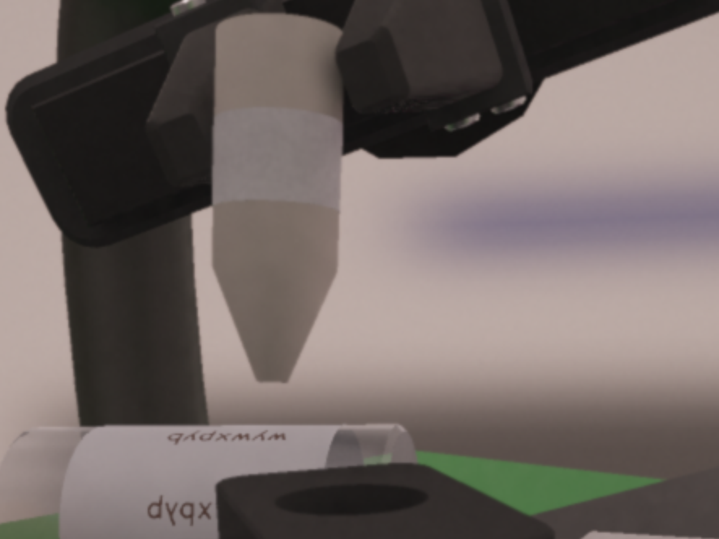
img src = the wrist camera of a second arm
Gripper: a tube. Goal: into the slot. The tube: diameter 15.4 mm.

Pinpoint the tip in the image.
(272,382)

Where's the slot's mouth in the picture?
(351,498)

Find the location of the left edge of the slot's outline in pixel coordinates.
(273,502)

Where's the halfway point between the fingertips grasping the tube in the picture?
(273,111)

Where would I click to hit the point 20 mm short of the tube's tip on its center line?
(276,216)

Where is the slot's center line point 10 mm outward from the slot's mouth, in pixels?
(348,411)

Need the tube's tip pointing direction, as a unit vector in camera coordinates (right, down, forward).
[-0.03, 1.00, 0.09]

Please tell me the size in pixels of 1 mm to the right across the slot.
8.8

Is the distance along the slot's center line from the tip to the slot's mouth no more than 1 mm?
No

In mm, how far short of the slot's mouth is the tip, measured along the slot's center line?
12 mm

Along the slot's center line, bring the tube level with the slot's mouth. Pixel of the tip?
(277,479)

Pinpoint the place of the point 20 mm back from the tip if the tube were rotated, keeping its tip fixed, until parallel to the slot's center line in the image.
(263,215)

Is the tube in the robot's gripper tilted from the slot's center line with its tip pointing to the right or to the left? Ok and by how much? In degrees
4° left

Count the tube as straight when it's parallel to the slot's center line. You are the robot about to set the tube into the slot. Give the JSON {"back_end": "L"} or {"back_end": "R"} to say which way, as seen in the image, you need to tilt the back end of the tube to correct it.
{"back_end": "L"}

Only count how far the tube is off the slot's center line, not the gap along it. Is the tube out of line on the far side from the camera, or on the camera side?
On the far side from the camera, 14 mm.

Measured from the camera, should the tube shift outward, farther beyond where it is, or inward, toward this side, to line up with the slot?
Inward

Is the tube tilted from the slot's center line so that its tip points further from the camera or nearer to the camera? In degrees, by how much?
6° nearer

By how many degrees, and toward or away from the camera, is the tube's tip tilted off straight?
6 degrees, toward the camera.
